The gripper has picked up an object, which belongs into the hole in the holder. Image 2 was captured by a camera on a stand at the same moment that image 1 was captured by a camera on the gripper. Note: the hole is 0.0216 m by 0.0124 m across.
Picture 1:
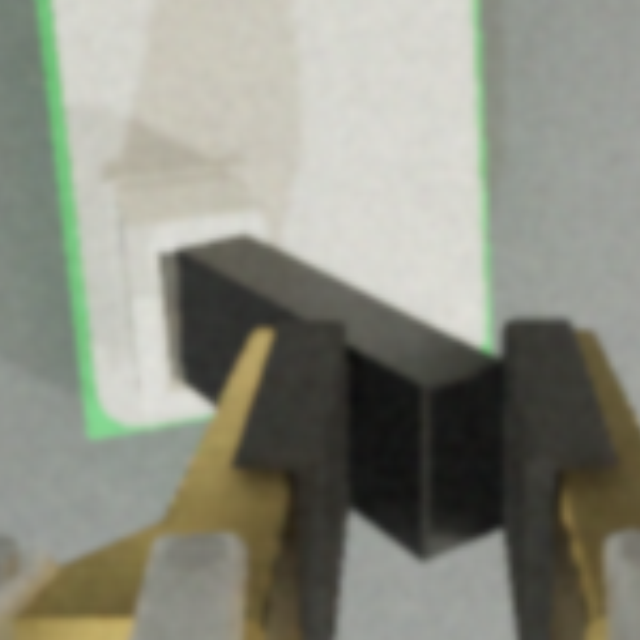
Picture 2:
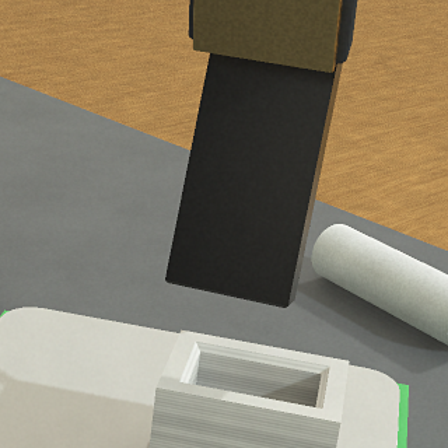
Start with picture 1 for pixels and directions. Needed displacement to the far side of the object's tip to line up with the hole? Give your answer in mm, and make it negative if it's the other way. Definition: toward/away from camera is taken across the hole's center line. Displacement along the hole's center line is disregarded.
+6
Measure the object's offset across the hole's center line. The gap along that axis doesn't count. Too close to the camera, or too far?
Too close.
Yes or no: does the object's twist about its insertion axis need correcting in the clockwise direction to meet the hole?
No
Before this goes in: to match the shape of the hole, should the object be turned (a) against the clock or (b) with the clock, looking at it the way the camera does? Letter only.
a
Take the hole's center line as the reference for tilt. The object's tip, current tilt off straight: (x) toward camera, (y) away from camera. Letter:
x
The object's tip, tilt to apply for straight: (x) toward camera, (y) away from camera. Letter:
y
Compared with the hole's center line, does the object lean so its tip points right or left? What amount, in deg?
left, 18°
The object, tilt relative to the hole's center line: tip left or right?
left
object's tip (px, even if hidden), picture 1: [212, 306]
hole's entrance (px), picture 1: [204, 314]
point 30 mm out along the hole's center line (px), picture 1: [234, 390]
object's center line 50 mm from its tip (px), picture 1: [420, 434]
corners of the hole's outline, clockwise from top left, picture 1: [157, 253], [238, 242], [249, 372], [170, 385]
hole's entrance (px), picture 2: [256, 373]
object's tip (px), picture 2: [230, 292]
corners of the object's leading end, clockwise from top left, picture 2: [167, 282], [179, 278], [291, 302], [285, 308]
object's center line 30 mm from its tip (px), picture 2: [266, 115]
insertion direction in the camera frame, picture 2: [-0.12, 0.92, 0.37]
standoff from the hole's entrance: 14 mm
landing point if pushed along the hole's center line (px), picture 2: [220, 367]
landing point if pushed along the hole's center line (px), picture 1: [199, 276]
